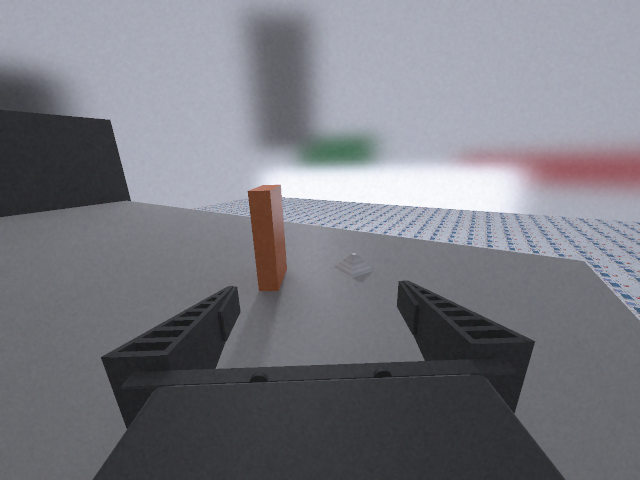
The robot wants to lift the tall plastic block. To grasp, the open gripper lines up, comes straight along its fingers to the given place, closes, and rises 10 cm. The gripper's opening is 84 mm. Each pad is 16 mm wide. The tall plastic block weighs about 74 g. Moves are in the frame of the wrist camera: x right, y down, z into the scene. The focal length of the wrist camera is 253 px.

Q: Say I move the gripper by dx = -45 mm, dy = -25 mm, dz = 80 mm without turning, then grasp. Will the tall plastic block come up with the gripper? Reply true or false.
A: false
